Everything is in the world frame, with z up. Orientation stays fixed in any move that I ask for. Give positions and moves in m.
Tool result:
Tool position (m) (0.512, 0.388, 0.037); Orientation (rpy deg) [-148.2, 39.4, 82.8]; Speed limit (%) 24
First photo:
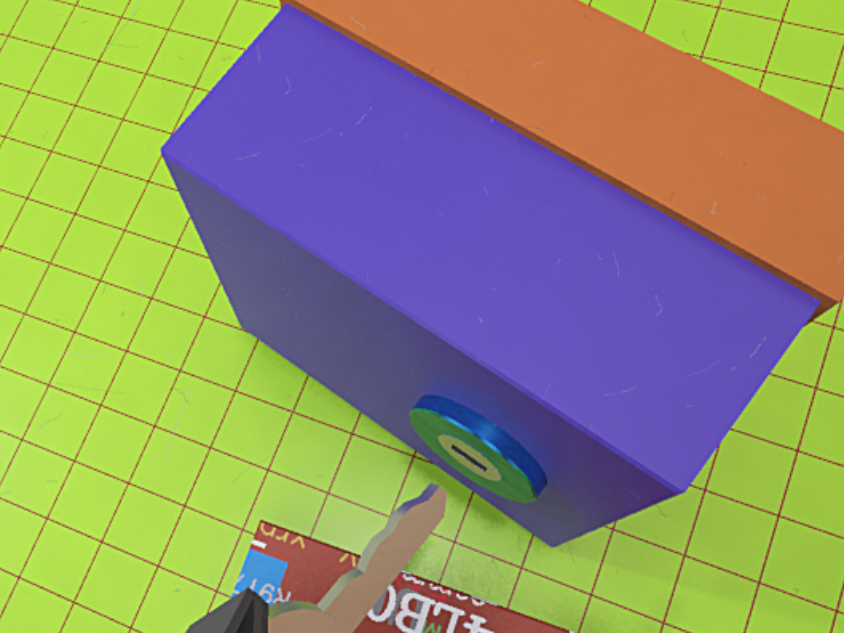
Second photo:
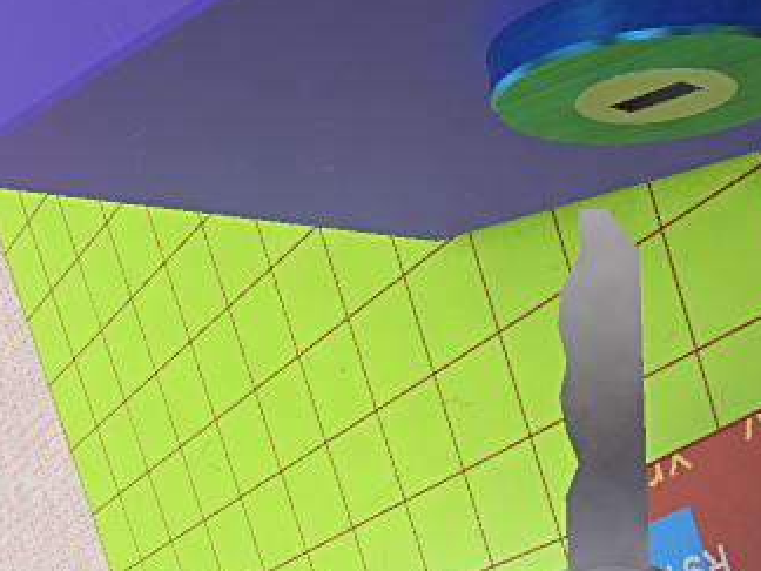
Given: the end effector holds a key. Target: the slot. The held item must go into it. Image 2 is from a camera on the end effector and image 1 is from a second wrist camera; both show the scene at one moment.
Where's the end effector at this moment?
(0.512, 0.388, 0.037)
